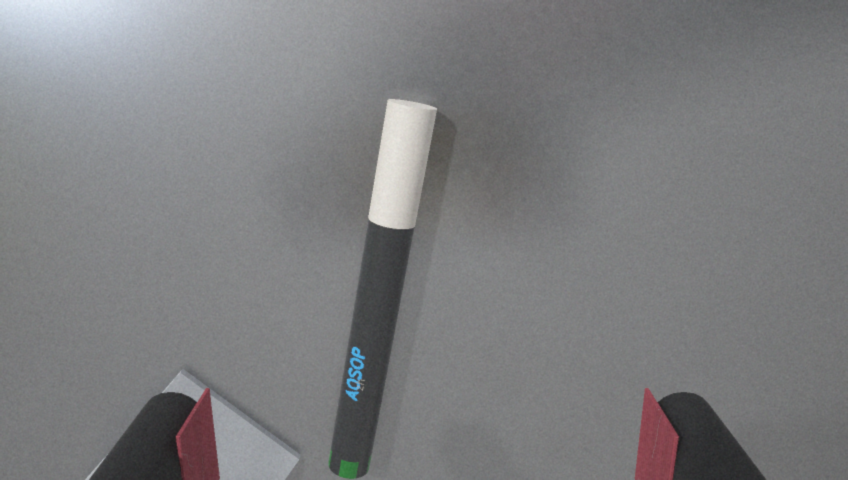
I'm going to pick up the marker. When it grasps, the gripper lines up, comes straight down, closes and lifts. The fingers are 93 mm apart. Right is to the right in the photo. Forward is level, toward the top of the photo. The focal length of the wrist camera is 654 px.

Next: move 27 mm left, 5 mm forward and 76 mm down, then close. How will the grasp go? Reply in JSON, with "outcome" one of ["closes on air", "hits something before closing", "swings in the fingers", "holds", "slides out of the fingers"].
{"outcome": "closes on air"}
